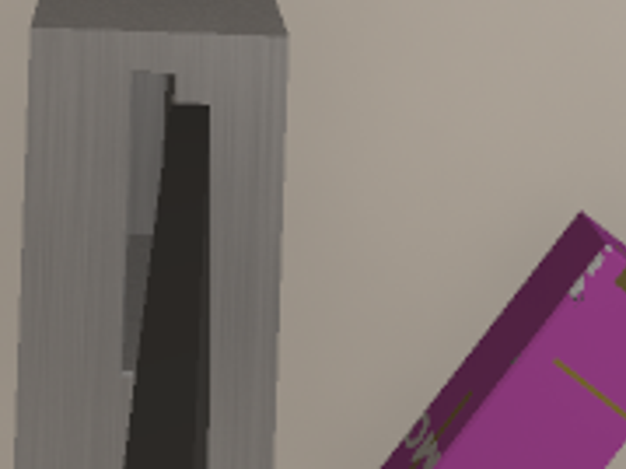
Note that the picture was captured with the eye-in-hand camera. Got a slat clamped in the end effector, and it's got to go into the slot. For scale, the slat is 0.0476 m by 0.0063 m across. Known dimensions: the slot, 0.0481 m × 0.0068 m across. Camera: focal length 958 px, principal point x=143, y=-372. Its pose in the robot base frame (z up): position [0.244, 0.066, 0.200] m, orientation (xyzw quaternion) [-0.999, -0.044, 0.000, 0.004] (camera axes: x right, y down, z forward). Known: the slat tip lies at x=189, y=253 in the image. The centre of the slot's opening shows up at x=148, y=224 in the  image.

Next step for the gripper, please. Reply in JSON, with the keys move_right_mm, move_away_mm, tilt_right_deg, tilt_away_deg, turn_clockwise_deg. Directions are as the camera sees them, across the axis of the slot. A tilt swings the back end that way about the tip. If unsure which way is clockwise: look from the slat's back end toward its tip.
{"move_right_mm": -6.4, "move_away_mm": -3.5, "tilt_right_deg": 5, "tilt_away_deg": 1, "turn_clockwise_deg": 2}
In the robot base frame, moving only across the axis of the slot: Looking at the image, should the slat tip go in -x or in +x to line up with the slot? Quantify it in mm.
-x, 7 mm
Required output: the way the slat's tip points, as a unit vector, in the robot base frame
[0.09, 0.00, -1.00]
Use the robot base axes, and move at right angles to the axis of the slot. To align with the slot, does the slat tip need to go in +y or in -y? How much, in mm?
+y, 3 mm
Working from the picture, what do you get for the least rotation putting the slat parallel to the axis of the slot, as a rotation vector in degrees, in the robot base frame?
[0, 5, 0]
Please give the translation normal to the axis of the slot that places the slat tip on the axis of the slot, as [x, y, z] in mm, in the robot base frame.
[-6.8, 2.7, 0.0]
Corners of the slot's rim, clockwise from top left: x=133, y=74, x=174, y=75, x=164, y=374, x=122, y=373
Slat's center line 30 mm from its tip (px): x=180, y=402
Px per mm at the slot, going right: 6.2
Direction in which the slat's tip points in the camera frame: [0.09, 0.01, 1.00]
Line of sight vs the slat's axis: 32 degrees
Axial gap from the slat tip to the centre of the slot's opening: 2 mm
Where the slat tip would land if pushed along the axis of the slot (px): x=189, y=244
